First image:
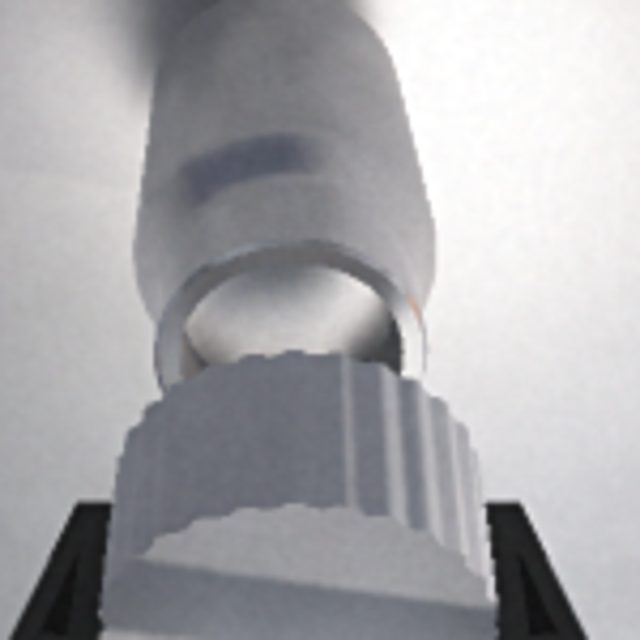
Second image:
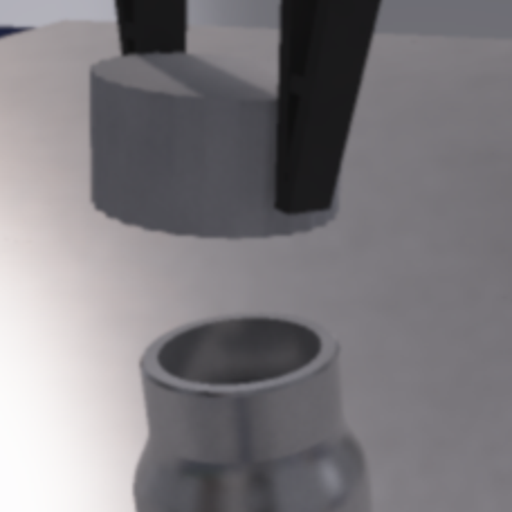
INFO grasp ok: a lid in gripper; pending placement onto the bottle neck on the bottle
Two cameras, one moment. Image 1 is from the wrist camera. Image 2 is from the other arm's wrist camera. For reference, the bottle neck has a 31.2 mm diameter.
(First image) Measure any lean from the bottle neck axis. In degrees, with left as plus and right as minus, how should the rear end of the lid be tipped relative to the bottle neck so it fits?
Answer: -2.3°
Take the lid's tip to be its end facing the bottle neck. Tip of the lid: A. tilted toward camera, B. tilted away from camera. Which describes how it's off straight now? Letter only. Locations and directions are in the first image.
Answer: A
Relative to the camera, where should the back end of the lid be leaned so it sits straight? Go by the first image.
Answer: Toward the camera
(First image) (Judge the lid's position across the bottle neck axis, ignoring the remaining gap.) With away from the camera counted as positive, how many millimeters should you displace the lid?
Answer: 1.5 mm
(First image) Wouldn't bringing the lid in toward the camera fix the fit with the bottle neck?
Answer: No
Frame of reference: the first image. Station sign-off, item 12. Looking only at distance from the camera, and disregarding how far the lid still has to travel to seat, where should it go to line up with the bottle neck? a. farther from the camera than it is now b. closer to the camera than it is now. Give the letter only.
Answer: a
